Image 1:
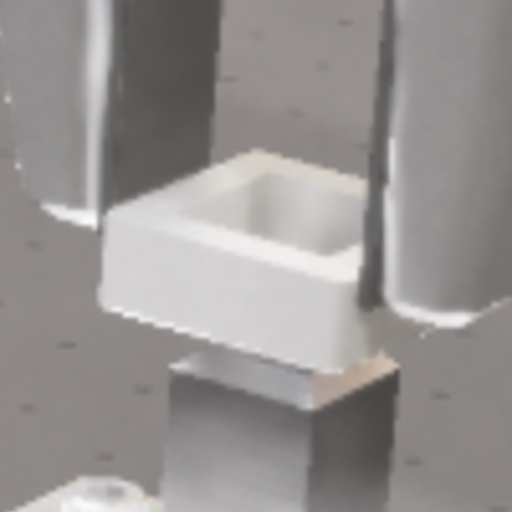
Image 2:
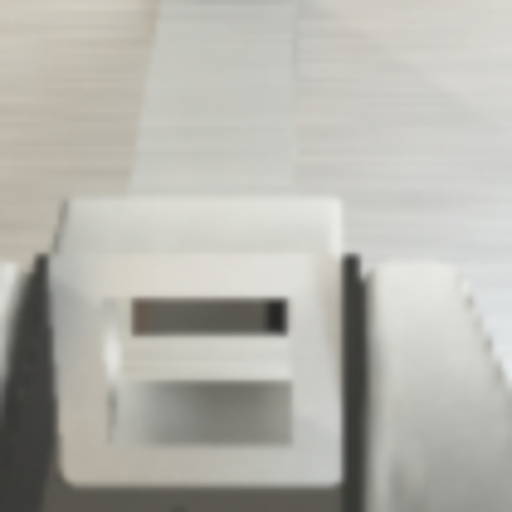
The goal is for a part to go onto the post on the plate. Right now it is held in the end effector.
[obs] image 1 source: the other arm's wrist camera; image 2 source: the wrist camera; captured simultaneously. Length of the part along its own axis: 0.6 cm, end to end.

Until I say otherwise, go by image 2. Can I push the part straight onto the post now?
Yes. It's lined up and straight, so slide it straight on.
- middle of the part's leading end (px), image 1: x=290, y=306
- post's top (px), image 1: x=288, y=345
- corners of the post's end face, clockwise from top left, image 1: x=205, y=345, x=269, y=315, x=370, y=345, x=307, y=376
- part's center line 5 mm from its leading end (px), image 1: x=296, y=232
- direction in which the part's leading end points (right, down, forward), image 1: [-0.07, 0.93, 0.36]
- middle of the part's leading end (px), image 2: x=204, y=309
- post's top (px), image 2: x=207, y=286
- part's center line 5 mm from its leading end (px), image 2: x=200, y=359
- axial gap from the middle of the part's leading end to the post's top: 3 mm
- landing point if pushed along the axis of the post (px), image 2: x=207, y=284
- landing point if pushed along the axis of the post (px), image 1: x=287, y=346
